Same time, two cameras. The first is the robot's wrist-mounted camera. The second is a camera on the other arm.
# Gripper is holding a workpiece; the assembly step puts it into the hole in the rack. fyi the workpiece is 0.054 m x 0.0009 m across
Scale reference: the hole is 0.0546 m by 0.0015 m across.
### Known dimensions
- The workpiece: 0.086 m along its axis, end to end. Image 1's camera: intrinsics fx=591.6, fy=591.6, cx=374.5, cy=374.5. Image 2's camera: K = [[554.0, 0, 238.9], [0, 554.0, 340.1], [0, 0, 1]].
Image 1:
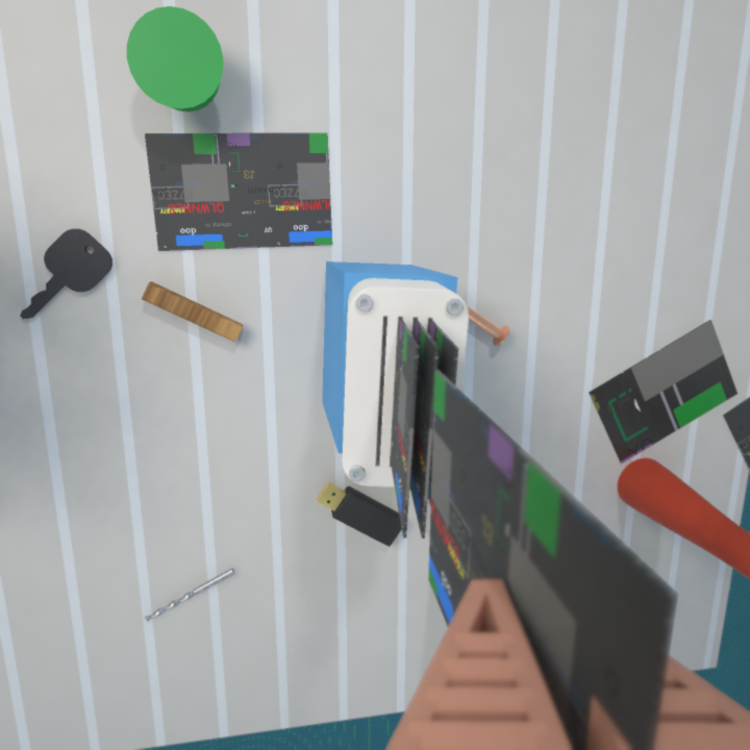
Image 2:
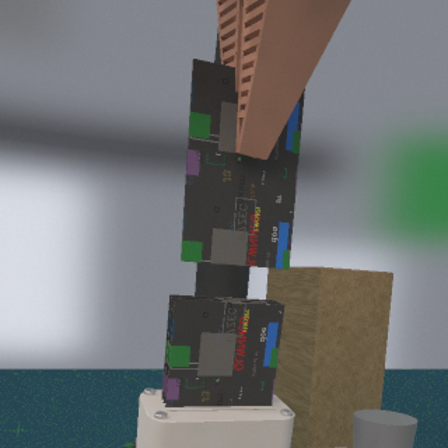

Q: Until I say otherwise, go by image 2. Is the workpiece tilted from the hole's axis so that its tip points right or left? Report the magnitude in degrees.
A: Right, 2°
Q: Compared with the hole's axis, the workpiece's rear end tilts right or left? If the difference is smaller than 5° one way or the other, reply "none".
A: none
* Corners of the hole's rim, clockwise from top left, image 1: (383, 318), (387, 319), (380, 464), (376, 464)
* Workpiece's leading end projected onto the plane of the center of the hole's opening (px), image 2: (222, 402)
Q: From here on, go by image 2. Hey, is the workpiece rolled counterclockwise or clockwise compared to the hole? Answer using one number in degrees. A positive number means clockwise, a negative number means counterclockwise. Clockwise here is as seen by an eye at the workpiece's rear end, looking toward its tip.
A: -2
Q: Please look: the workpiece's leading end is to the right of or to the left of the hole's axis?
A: Left
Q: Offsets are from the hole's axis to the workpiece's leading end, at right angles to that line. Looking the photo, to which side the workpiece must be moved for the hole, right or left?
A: Right
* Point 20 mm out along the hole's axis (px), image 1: (384, 410)
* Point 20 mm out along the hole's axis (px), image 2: (227, 369)
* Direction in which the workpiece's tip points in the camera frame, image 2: [-0.08, 0.99, 0.14]
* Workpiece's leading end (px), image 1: (433, 479)
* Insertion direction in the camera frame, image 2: [-0.11, 0.97, 0.24]
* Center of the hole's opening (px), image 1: (381, 393)
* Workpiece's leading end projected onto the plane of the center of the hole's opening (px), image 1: (406, 400)
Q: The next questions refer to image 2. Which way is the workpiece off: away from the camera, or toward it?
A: away
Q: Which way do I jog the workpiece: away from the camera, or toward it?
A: toward
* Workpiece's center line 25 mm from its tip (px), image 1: (463, 531)
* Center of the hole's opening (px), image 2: (223, 409)
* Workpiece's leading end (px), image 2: (236, 265)
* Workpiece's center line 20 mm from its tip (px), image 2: (240, 221)
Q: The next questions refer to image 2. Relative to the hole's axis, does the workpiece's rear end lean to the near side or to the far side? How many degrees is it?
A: Far side, 6°
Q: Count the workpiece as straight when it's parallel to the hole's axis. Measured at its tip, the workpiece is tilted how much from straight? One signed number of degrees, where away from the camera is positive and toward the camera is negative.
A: -6°
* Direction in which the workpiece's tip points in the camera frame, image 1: [-0.15, -0.24, 0.96]
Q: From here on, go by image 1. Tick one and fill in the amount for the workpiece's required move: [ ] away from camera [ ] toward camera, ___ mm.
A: Toward camera, 4.7 mm
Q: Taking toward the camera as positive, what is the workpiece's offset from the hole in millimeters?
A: -4.7 mm
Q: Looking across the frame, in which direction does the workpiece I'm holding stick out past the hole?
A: To the right.
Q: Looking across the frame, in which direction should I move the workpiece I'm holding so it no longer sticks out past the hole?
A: To the left.
